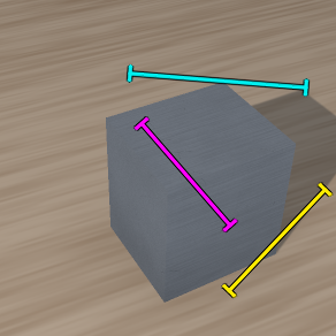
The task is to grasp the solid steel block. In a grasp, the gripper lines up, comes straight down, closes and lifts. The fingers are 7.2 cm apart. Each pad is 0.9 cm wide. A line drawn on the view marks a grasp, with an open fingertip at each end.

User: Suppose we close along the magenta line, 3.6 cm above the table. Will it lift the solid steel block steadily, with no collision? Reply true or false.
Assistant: true
